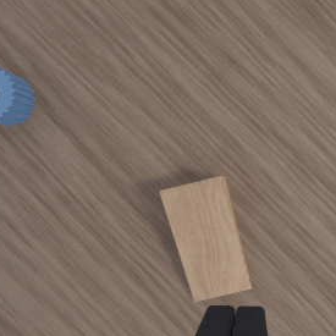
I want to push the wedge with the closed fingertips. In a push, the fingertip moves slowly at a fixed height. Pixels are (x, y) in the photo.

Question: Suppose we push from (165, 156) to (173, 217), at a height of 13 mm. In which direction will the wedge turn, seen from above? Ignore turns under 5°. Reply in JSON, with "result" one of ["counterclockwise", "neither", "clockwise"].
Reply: {"result": "counterclockwise"}
